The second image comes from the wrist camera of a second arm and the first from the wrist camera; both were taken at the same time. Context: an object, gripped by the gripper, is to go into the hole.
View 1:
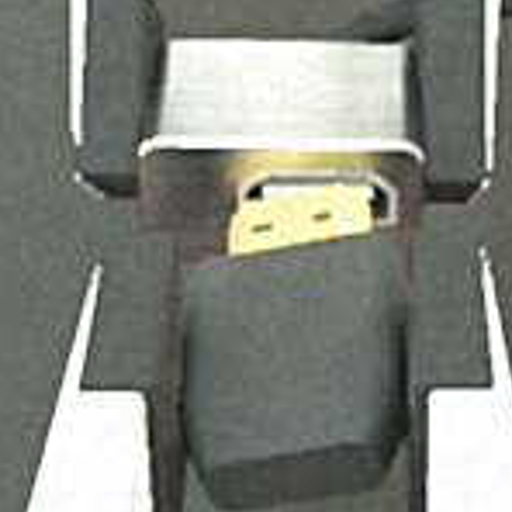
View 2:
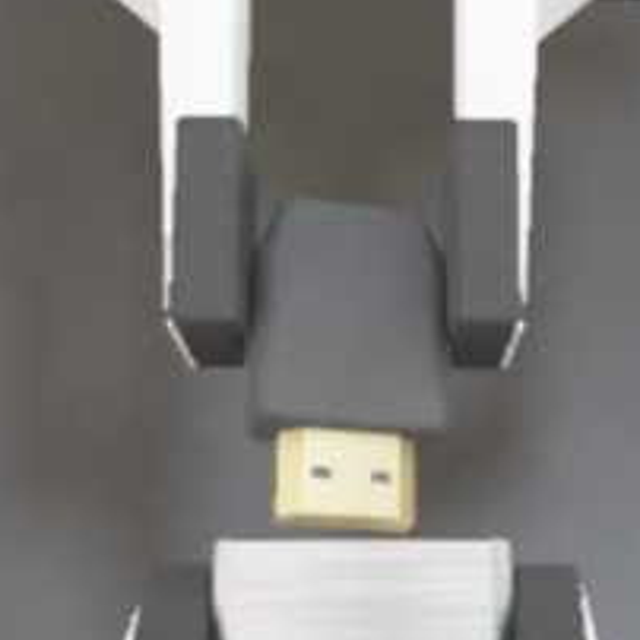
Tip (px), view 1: (298,207)
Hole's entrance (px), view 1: (317,197)
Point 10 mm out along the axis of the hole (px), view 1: (316,255)
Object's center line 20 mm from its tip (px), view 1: (295,359)
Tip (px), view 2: (345,522)
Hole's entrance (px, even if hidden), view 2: (326,543)
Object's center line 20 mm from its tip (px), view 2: (347,335)
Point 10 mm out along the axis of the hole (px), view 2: (327,443)
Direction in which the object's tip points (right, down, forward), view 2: [0.01, 0.92, -0.40]
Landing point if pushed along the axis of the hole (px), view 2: (345,543)
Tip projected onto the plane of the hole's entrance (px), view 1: (299,195)
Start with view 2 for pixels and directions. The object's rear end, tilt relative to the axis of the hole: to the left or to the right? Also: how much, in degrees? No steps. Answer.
0°
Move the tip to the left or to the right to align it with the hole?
Left
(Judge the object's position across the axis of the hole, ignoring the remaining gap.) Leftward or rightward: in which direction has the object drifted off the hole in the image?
Rightward
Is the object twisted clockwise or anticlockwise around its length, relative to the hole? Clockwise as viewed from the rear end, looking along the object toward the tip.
Anticlockwise
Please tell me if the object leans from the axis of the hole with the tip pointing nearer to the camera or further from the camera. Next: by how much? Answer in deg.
10° nearer
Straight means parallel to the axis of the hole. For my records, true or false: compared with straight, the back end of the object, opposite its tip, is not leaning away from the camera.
False
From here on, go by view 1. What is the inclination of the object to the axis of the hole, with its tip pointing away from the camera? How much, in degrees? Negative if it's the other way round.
-10
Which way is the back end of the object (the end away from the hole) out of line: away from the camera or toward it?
Away from the camera
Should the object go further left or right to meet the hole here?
right
